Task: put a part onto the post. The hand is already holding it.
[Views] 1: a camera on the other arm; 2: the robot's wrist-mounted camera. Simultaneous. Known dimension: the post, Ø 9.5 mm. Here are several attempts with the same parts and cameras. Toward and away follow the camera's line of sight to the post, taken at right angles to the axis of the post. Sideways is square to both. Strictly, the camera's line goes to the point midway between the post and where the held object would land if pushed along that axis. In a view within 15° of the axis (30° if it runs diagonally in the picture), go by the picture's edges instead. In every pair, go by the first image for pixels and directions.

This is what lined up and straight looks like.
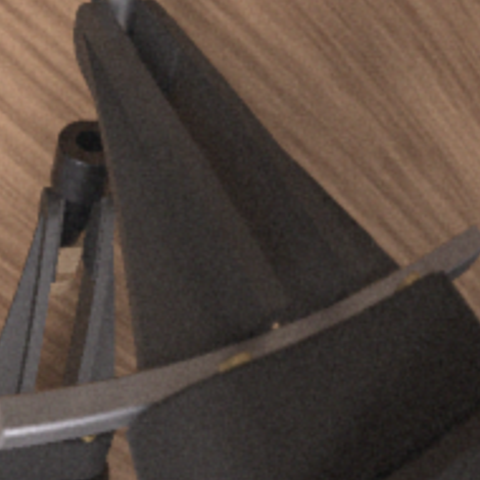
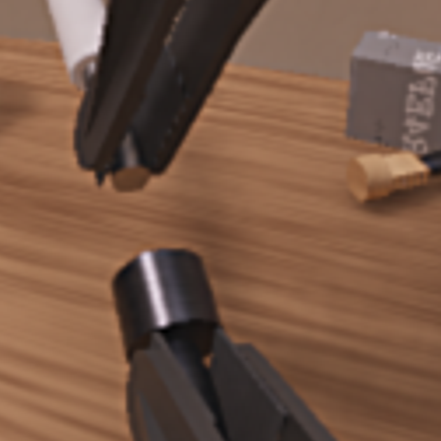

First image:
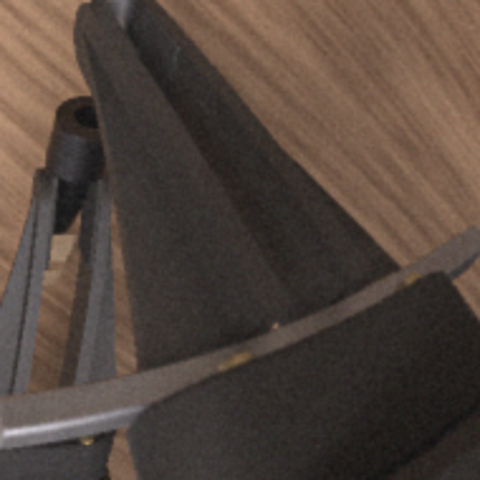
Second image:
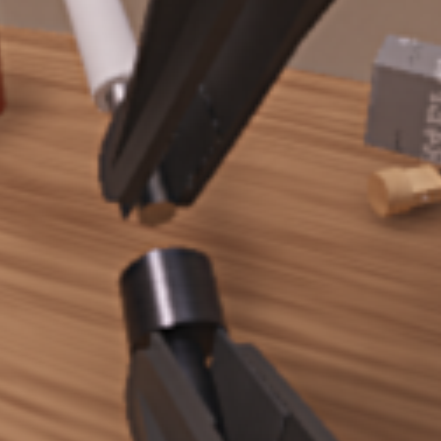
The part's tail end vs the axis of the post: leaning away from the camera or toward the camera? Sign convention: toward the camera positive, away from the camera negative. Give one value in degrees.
+2

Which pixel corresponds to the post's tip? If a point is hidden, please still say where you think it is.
[108, 67]

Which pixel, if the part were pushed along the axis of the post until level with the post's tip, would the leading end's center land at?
[100, 70]

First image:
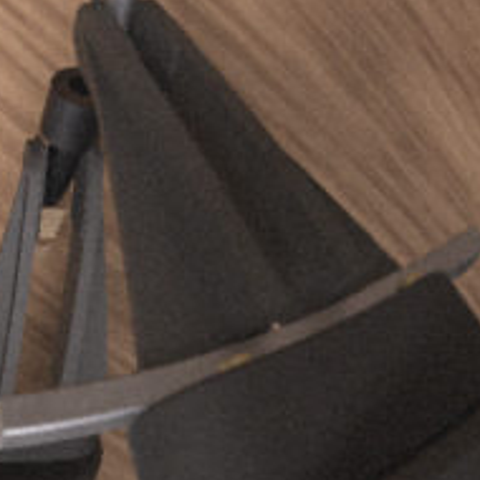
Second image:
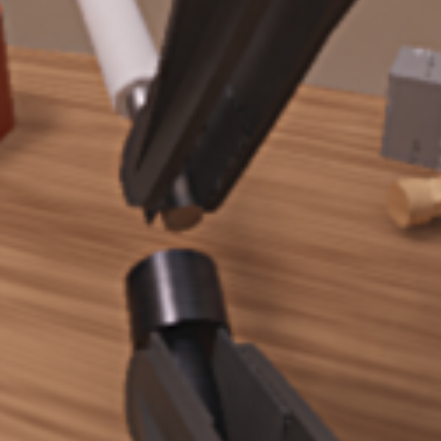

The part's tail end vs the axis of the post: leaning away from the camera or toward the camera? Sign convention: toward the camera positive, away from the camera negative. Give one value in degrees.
+3

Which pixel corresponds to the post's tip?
[108, 67]

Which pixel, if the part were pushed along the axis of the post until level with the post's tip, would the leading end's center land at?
[90, 55]

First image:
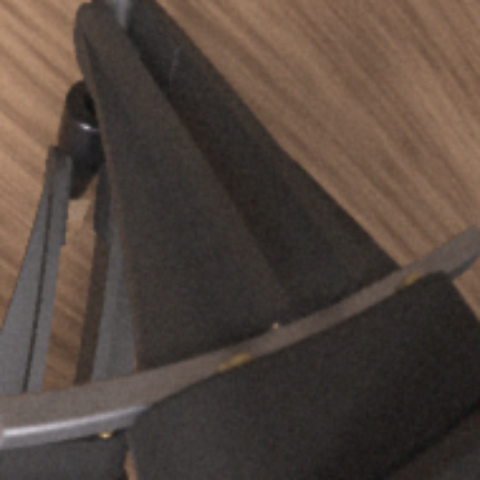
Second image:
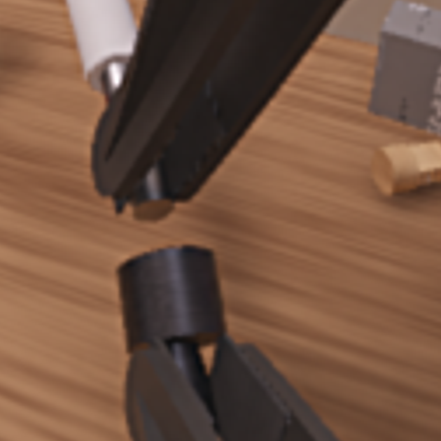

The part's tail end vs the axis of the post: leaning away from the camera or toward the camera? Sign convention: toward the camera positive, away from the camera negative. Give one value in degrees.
-11

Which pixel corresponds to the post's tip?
[108, 67]

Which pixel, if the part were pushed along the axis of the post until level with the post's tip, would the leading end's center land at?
[108, 67]

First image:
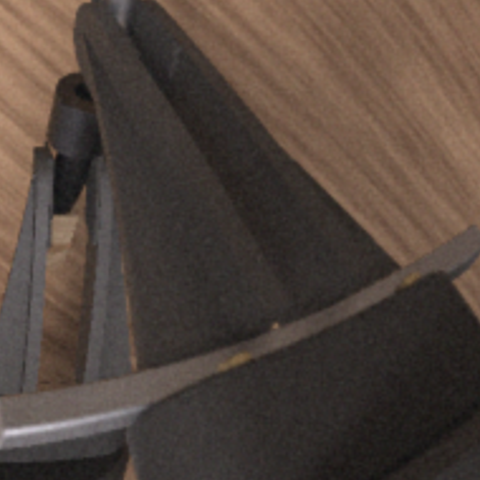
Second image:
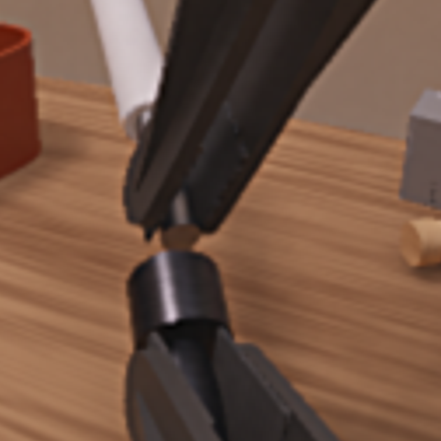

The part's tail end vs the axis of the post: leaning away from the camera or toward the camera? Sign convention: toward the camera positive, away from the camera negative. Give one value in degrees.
+2

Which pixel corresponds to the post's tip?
[108, 67]

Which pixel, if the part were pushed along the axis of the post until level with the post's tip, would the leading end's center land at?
[96, 63]
